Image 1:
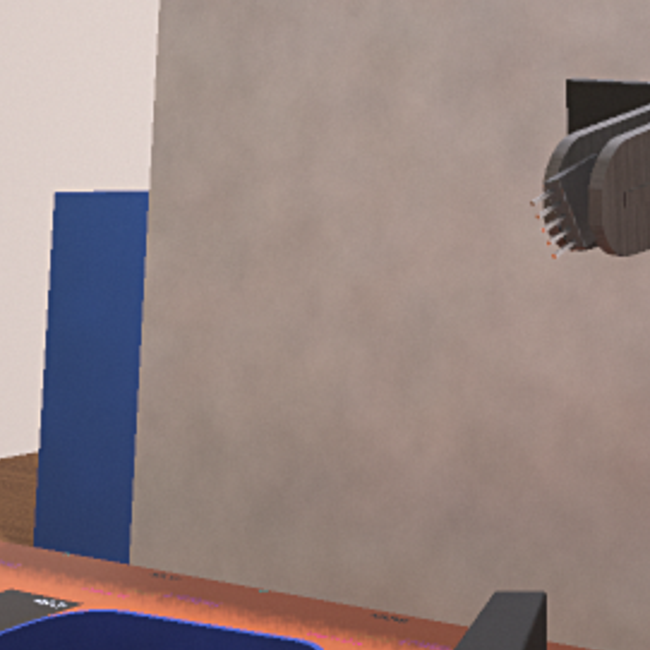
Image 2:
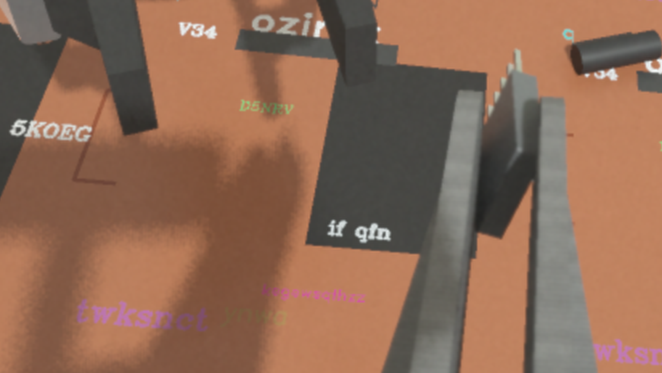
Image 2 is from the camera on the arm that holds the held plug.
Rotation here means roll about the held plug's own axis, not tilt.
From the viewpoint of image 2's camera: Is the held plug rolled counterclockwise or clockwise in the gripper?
clockwise
